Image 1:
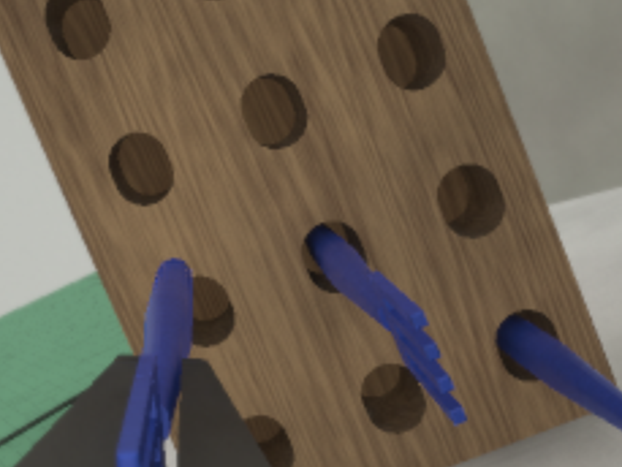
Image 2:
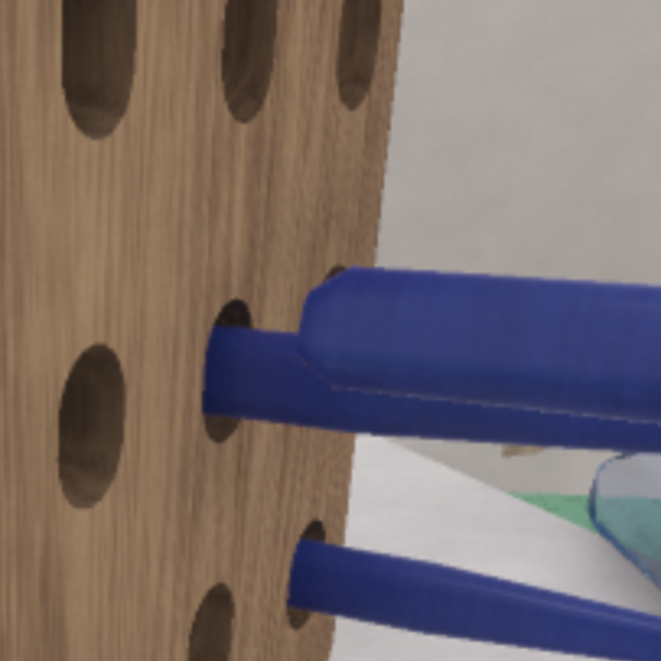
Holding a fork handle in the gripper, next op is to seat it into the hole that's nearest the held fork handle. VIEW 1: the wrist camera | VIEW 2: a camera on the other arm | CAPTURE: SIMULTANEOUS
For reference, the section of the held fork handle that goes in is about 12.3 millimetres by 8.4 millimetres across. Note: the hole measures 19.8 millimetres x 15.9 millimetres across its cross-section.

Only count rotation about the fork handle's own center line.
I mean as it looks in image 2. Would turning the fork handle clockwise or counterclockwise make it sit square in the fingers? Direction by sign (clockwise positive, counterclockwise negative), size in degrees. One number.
+8
